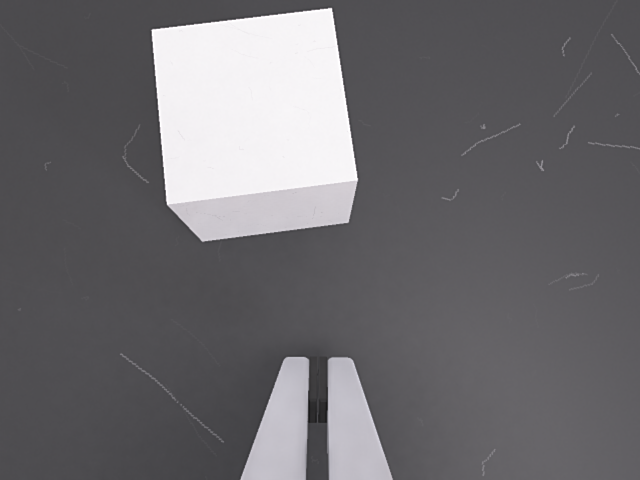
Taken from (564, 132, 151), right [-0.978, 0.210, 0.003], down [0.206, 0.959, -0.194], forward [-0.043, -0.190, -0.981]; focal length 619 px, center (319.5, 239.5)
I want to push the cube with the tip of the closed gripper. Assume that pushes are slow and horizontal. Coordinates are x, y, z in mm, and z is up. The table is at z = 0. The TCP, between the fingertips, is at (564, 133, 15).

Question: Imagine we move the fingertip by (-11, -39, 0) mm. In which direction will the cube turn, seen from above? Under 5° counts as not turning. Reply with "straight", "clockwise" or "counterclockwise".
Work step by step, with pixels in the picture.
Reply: The push goes from (318, 366) to (330, 185).
In the picture, it goes mostly up.
The center of mass is at (260, 136). Projected to the push's height, it's at (262, 142).
The push's line passes right of the center of mass.
Pushing up, right of the center of mass, turns it counterclockwise.
Answer: counterclockwise

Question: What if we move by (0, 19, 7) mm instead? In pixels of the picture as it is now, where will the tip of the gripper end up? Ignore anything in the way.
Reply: (338, 463)

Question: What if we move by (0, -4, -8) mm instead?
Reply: (315, 351)
